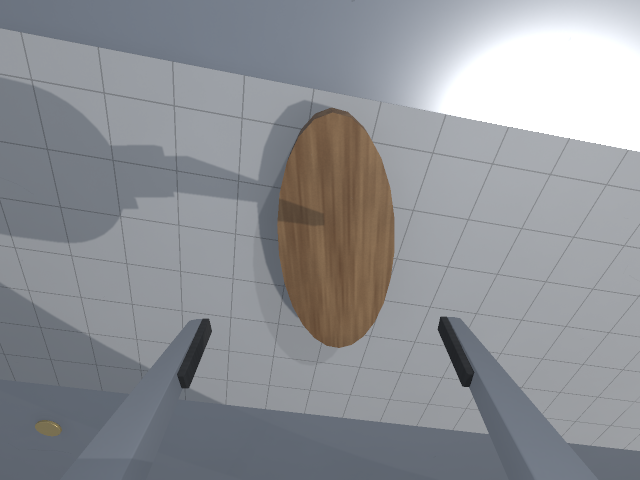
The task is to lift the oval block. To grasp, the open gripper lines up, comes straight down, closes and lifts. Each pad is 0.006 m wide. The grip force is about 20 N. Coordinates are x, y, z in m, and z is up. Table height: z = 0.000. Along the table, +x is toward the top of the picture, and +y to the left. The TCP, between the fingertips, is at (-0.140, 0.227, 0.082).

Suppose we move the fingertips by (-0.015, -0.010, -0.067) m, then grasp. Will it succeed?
Yes.

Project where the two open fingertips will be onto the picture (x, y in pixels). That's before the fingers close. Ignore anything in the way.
(268, 258) and (412, 257)

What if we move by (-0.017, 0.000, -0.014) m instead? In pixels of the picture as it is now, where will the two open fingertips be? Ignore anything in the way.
(227, 330) and (420, 328)

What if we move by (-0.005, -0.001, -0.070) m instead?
(252, 241) and (398, 239)

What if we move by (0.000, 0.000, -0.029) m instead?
(231, 276) and (416, 274)

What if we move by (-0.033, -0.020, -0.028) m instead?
(280, 334) and (448, 332)

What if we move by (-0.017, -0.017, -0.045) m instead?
(276, 286) and (437, 284)

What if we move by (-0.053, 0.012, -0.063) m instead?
(236, 316) and (369, 315)

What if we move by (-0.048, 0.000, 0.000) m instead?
(229, 408) and (418, 407)
